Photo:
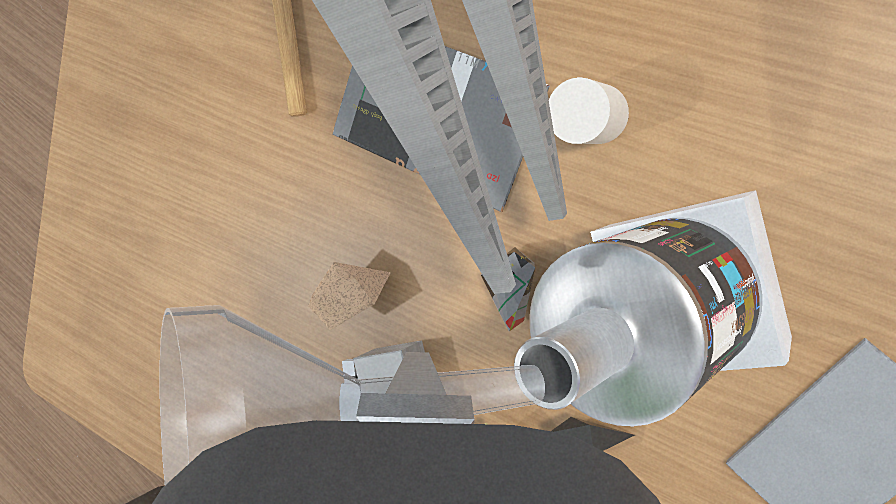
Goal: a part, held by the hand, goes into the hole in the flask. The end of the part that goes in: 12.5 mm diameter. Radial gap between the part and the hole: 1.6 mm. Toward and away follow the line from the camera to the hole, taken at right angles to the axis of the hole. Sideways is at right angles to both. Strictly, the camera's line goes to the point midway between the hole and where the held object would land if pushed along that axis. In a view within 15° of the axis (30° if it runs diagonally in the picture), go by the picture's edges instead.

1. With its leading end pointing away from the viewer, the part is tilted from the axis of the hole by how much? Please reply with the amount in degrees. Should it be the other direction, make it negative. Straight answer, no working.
-19

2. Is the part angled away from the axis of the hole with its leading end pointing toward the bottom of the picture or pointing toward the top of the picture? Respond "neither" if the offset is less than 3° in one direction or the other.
down

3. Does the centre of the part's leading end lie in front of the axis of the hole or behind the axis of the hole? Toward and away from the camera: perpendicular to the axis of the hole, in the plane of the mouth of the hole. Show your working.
Leading end at [534, 384], hole at [545, 373]
Gap along the axis ≈ 4.7 mm
Pushed straight in, it lands at [543, 378]
Its miss has a component of 4.3 px away from the viewer
Scale that way ≈ 3.1 px/mm
Offset = 4.3 / 3.1 = 1.4 mm
=> behind
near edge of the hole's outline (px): [566, 361]
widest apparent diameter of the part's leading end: 39 px
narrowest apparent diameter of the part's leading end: 21 px
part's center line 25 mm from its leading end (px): [447, 395]
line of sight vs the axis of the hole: 36°
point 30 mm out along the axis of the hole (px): [479, 412]
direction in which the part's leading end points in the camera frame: [0.89, -0.03, 0.45]
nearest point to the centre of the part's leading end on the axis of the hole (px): [536, 379]
